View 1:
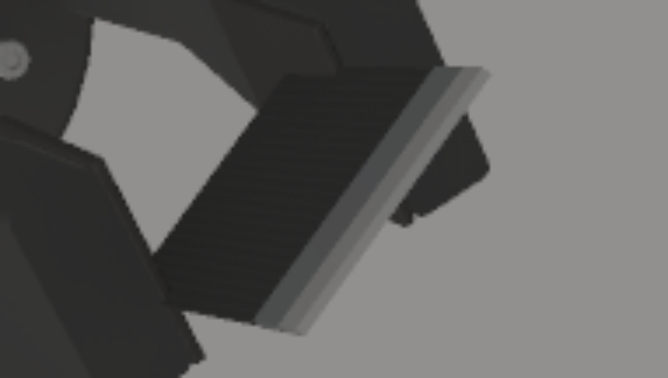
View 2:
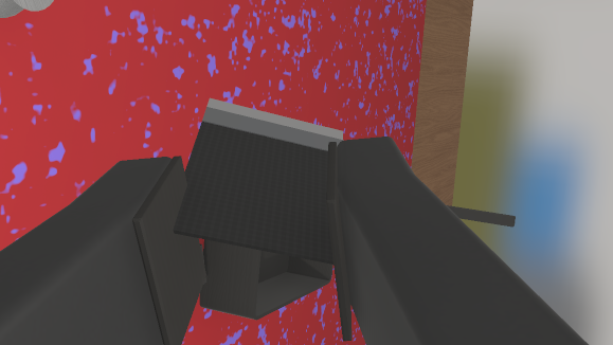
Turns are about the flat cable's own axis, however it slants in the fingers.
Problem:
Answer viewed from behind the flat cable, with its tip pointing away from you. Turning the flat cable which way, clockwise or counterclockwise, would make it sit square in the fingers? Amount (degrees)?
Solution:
22° counterclockwise
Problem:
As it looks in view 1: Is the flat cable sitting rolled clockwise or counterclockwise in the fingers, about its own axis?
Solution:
counterclockwise
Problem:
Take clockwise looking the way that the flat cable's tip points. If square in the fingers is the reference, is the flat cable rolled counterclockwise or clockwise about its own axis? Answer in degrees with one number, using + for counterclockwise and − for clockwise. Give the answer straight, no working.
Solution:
-22
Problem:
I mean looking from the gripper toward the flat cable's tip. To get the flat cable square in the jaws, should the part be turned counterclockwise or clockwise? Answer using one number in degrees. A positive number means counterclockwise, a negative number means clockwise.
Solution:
22
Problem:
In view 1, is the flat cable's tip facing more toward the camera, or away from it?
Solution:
toward
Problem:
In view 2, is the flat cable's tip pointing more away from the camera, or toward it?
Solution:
away
